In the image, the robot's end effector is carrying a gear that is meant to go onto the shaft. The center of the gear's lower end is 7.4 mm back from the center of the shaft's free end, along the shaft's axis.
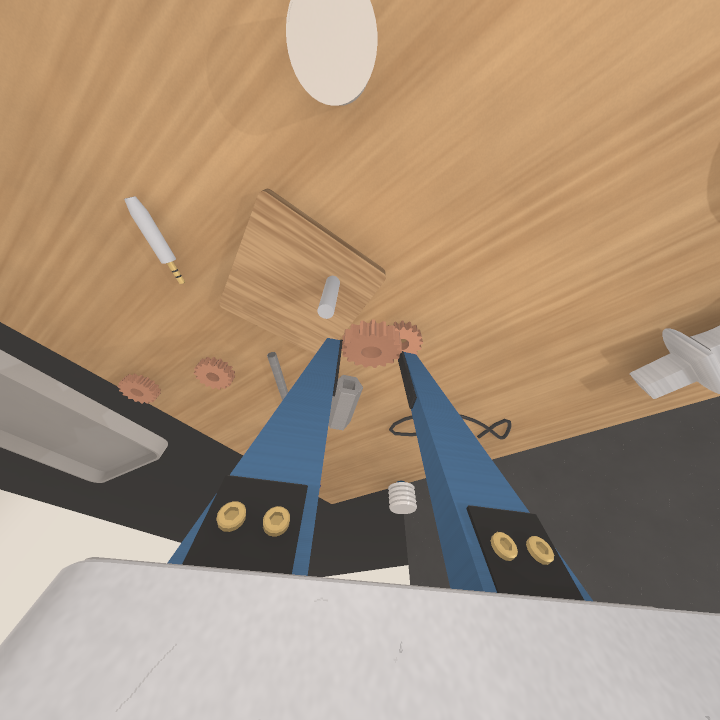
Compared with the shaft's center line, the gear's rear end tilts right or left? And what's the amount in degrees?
Right, 1°
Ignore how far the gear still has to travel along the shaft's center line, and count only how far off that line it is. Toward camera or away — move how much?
8 mm toward the camera.
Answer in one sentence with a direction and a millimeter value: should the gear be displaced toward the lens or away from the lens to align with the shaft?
It should be displaced 8 mm toward the lens.
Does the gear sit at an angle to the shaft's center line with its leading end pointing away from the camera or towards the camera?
Towards
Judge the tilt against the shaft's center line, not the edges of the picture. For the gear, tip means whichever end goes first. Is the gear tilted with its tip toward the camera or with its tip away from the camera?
It's tilted 17° with its tip toward the camera.
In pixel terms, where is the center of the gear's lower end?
(371, 338)
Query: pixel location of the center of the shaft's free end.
(325, 311)
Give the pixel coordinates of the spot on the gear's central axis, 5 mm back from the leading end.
(371, 347)
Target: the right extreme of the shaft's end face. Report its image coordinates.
(334, 312)
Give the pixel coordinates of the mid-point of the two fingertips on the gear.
(370, 350)
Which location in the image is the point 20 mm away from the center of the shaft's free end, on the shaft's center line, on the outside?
(320, 334)
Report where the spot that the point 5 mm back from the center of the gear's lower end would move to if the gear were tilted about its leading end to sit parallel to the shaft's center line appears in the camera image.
(371, 345)
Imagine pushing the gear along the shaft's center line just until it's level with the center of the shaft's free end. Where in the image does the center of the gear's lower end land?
(371, 330)
